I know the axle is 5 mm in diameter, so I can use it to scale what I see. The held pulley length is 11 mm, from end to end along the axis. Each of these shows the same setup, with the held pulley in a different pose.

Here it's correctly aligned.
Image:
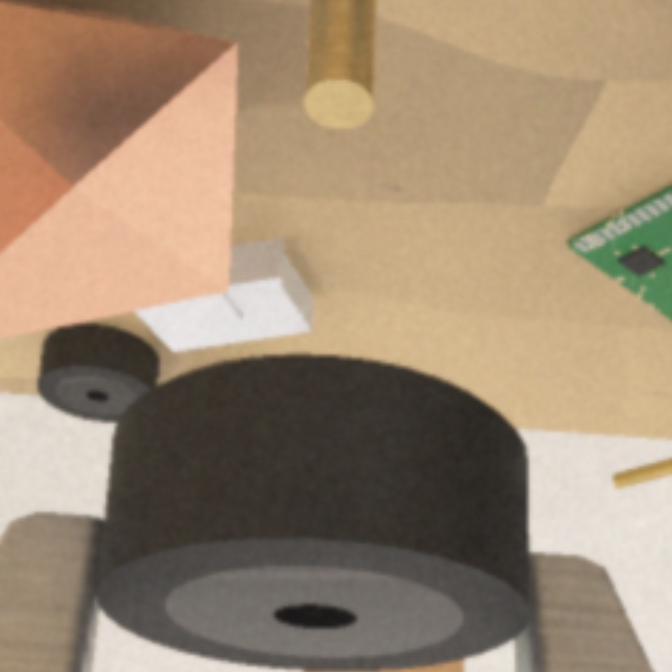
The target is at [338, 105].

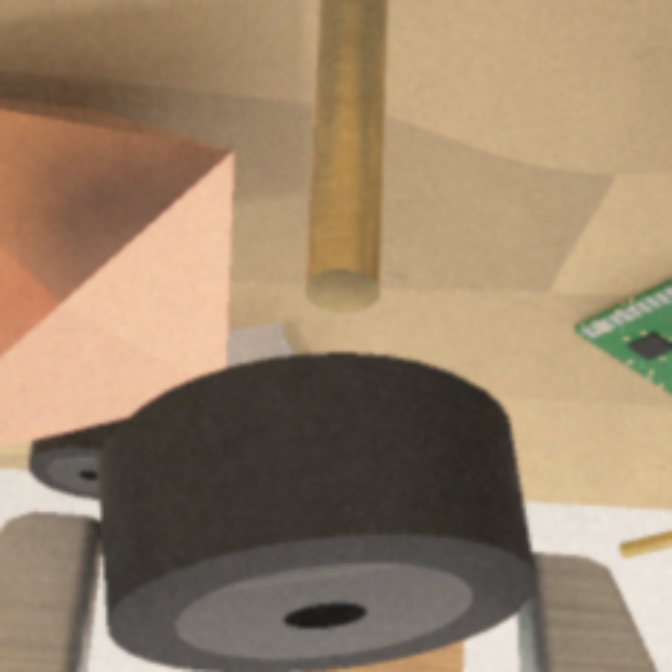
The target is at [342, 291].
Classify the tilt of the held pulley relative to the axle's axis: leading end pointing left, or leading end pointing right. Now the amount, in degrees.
left, 8 deg

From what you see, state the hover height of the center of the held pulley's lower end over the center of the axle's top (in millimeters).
10.6 mm

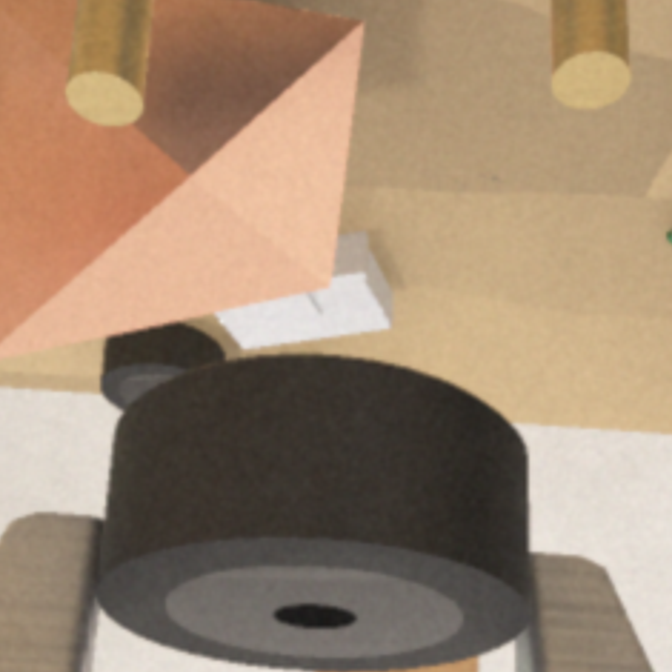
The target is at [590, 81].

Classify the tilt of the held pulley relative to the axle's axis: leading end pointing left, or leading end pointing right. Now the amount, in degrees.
0 deg

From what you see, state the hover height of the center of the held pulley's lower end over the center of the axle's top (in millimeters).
22.8 mm

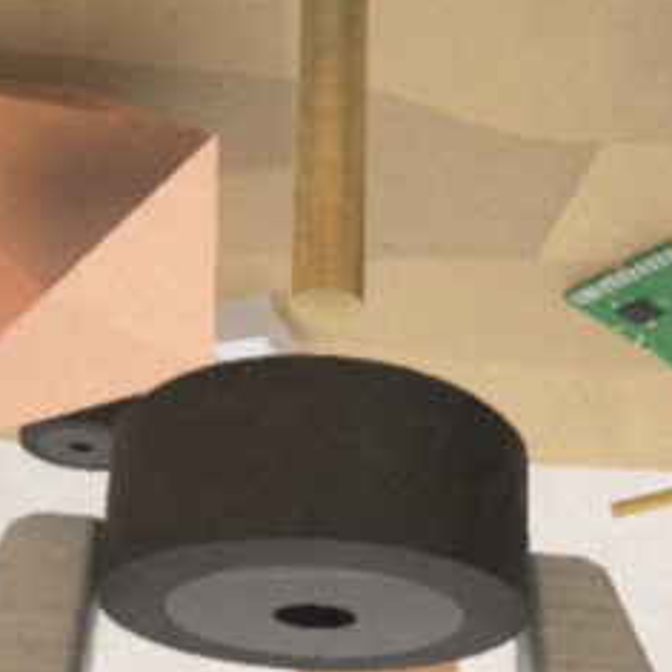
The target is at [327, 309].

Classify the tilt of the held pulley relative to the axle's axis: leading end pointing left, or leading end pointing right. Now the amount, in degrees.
right, 1 deg

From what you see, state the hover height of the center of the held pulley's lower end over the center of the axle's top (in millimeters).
10.0 mm

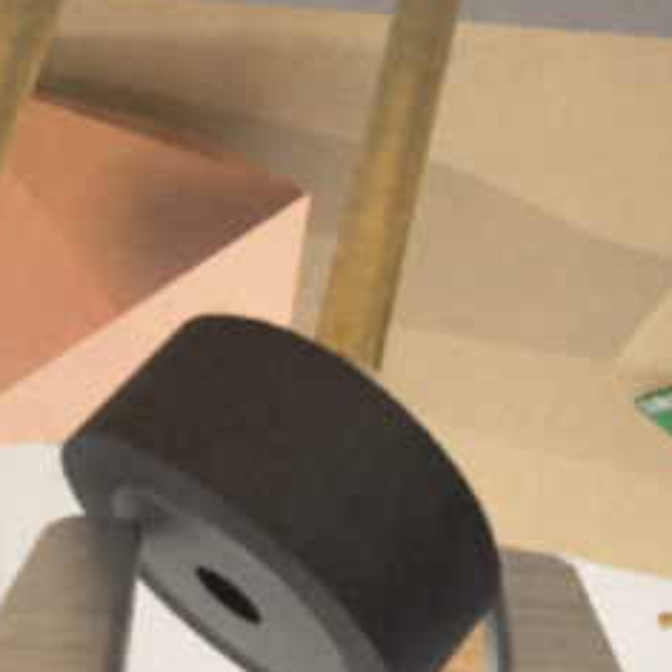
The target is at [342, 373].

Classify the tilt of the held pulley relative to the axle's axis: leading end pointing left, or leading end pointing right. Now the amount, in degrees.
right, 26 deg

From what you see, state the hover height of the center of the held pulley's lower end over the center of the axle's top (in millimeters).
7.7 mm

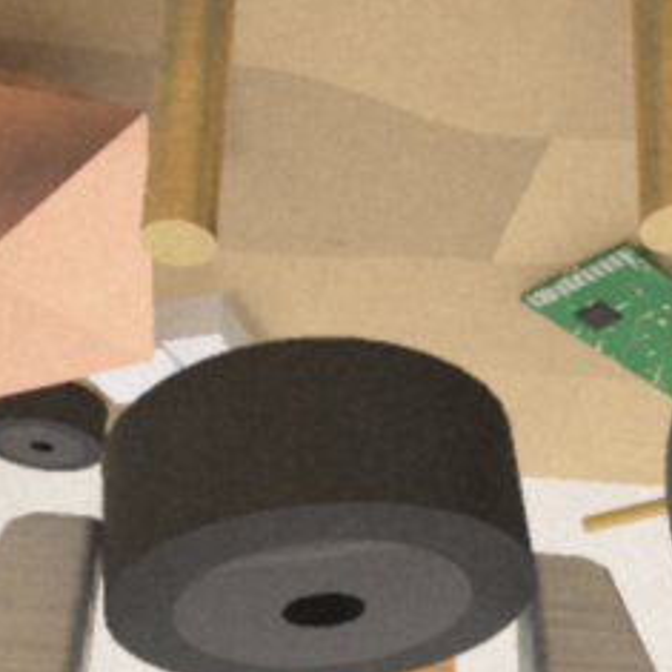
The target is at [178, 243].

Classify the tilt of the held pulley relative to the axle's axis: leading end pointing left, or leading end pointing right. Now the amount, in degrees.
left, 7 deg

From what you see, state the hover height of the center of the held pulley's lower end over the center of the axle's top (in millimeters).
12.4 mm
